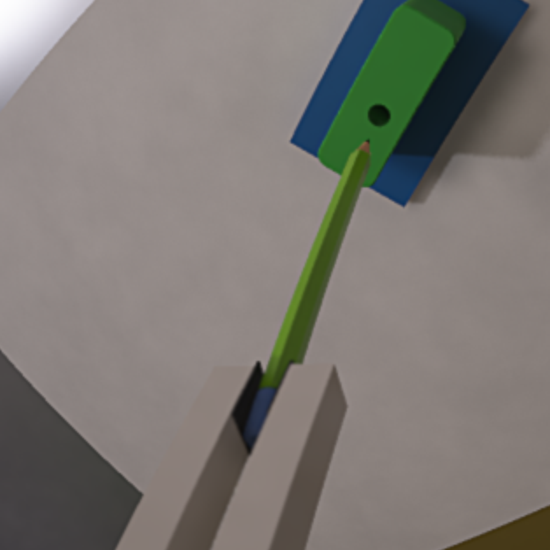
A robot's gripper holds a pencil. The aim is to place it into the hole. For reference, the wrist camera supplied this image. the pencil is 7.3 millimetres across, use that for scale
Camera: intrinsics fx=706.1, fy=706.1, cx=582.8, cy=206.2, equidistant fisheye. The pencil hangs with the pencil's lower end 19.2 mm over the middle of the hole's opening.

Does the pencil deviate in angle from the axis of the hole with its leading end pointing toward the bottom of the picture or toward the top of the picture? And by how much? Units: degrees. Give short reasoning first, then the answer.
Leading end at (368,140)
50 mm back along its center line: (335,222)
If it were straight, that would be at (329,200)
The difference has a component of 23.5 px toward the bottom of the picture
At about 3.36 px/mm, that's 23.5 / 3.36 = 7.0 mm
Its tail end leans asin(7.0 / 50) = 8° that way, so its leading end points toward the top of the picture
Answer: 8 degrees up
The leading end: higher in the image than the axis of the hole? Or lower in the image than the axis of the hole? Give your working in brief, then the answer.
Leading end at (368,140), hole at (379,115)
Gap along the axis ≈ 19.2 mm
Pushed straight in, it lands at (379,122)
Its miss has a component of 7.5 px toward the bottom of the picture
Scale that way ≈ 2.66 px/mm
Offset = 7.5 / 2.66 = 2.8 mm
Answer: lower
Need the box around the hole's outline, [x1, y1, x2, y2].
[367, 104, 390, 126]
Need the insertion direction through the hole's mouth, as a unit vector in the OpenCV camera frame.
[-0.06, -0.41, 0.91]
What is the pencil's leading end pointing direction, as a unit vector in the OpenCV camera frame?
[-0.08, -0.53, 0.84]
